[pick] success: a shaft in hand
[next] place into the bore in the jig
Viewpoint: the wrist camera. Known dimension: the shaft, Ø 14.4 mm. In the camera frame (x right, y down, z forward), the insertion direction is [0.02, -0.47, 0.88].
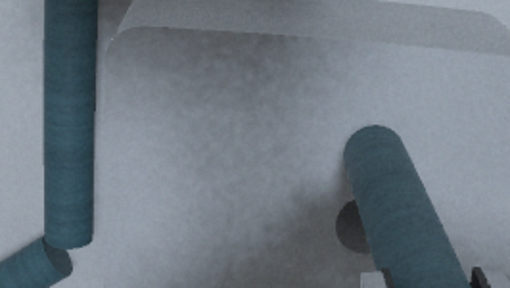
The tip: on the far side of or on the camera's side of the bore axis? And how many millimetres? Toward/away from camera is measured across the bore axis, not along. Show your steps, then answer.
Tip at [374, 154], bore at [367, 227]
Gap along the axis ≈ 1.2 mm
Pushed straight in, it lands at [373, 152]
Its miss has a component of 69.7 px towards the camera
Scale that way ≈ 3.85 px/mm
Offset = 69.7 / 3.85 = 18.1 mm
Final answer: 18.1 mm to the camera's side

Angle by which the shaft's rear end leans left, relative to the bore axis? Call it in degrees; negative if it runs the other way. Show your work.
Tip at [374, 154]
50 mm back along its center line: [414, 260]
If it were straight, that would be at [410, 260]
The difference has a component of 4.5 px right
At about 5.54 px/mm, that's 4.5 / 5.54 = 0.8 mm
Its rear end leans asin(0.8 / 50) = 1° that way, so its tip points left
Final answer: -1
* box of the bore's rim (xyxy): [335, 197, 399, 255]
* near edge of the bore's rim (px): [358, 199]
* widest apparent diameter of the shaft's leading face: 62 px
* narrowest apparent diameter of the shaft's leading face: 57 px
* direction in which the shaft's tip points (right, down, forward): [0.00, -0.47, 0.88]
